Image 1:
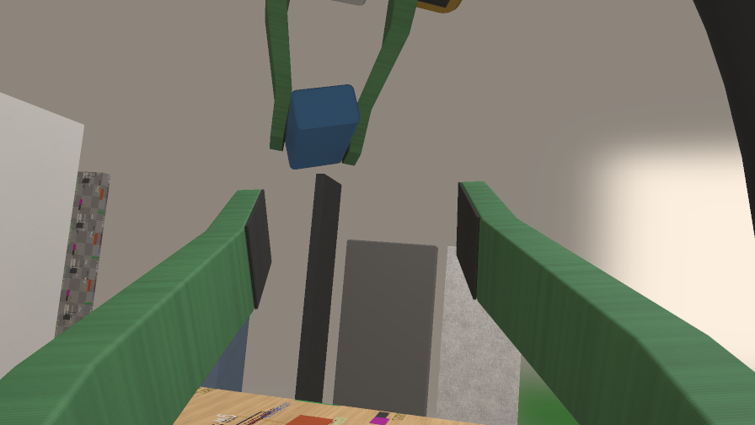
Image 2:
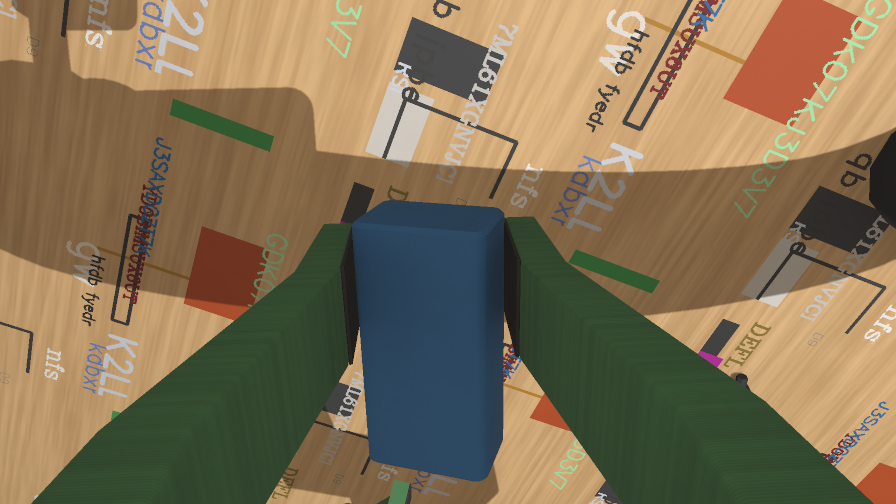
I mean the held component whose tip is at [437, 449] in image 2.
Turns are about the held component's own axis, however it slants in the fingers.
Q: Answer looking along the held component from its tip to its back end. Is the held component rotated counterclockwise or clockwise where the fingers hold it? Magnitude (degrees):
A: 20° counterclockwise

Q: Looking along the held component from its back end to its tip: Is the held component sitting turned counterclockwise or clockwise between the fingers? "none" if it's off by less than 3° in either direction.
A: Clockwise

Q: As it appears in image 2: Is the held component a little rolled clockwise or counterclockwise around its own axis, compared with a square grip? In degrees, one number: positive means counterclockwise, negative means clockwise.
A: -20

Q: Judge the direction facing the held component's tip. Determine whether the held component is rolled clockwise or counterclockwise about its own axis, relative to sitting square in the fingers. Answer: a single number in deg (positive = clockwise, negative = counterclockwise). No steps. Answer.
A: -20

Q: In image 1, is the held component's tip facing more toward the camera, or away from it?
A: Toward
